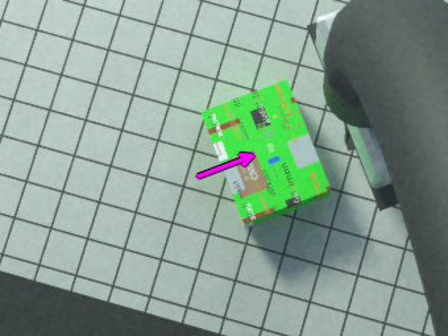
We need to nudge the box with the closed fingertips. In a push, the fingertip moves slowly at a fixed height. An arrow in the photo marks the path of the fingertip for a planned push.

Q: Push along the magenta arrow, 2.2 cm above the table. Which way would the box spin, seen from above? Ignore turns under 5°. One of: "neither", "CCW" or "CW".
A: neither
